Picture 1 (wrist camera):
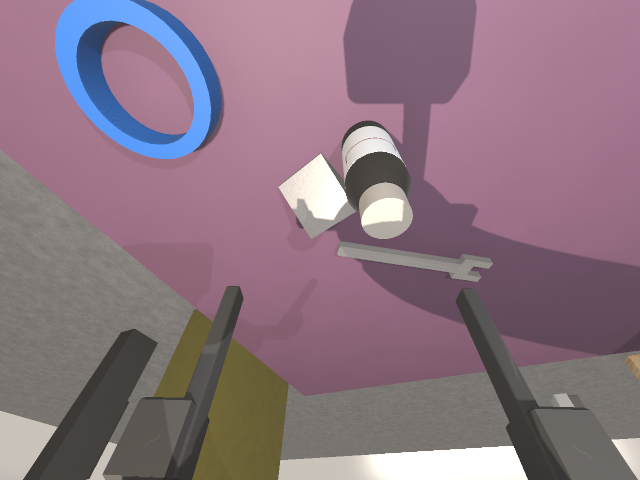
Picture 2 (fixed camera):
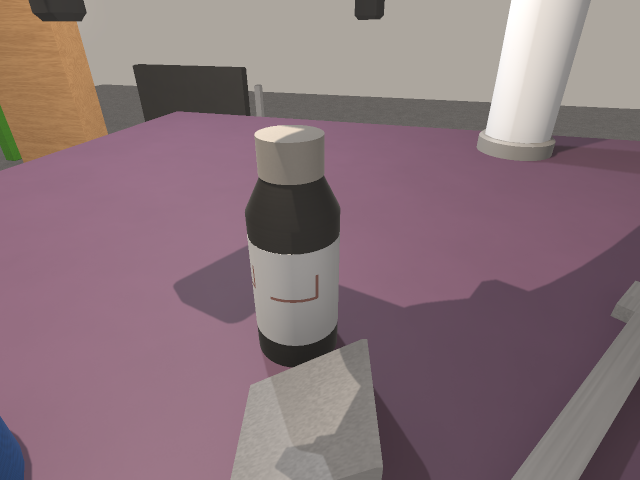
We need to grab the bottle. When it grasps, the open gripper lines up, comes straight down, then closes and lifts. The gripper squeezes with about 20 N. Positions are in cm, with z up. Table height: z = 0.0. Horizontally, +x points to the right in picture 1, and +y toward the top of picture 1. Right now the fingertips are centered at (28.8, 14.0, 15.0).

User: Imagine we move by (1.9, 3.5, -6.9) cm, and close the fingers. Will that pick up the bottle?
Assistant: No.

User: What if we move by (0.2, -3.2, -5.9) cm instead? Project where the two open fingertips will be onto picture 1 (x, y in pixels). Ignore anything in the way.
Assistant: (274, 255) and (414, 256)

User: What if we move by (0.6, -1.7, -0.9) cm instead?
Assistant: (264, 297) and (451, 300)

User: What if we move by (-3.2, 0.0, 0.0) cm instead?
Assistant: (178, 289) and (389, 292)

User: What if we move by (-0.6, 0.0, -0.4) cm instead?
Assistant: (233, 283) and (442, 285)

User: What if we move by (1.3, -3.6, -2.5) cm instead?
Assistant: (283, 295) and (443, 297)

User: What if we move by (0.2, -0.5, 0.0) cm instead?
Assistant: (248, 297) and (457, 299)

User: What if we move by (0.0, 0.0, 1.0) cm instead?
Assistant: (236, 308) and (465, 312)

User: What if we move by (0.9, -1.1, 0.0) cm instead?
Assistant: (264, 305) and (467, 307)
